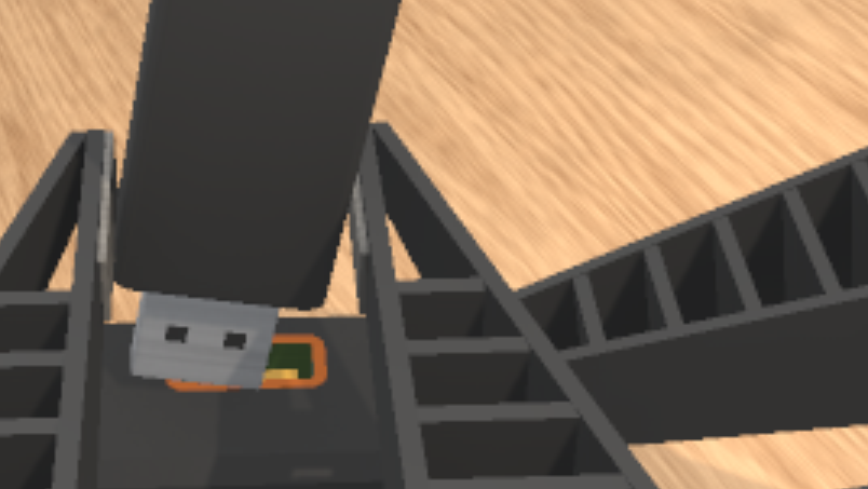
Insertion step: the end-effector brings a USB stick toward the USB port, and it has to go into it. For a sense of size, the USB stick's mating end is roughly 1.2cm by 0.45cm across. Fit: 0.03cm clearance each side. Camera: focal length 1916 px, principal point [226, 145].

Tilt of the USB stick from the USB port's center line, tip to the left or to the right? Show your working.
Tip at [195, 367]
30 mm back along its center line: [251, 99]
If it were straight, that would be at [183, 95]
The difference has a component of 68.4 px to the right
At about 12.05 px/mm, that's 68.4 / 12.05 = 5.7 mm
Its back end leans asin(5.7 / 30) = 11° that way, so its tip points to the left
=> left
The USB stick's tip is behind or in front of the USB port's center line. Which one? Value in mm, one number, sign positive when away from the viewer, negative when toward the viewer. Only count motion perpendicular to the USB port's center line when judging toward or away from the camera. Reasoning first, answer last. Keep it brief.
Tip at [195, 367], USB port at [246, 362]
Gap along the axis ≈ 1.2 mm
Pushed straight in, it lands at [196, 378]
Its miss has a component of 13.6 px toward the viewer
Scale that way ≈ 7.2 px/mm
Offset = 13.6 / 7.2 = 1.9 mm
=> -1.9
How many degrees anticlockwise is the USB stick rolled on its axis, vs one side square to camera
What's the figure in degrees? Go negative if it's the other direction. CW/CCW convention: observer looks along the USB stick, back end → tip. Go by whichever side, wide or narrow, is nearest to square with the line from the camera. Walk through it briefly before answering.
Across its tip, its midline runs from [131, 360] to [260, 375]
Square to the camera, that would run from [131, 354] to [259, 381]
So it's rolled about 8° anticlockwise
=> 8
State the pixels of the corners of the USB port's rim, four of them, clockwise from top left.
[179, 347], [311, 342], [314, 378], [178, 382]
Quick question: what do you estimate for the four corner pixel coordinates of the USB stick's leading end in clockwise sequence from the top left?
[131, 344], [259, 359], [260, 391], [130, 377]
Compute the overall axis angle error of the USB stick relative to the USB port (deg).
11
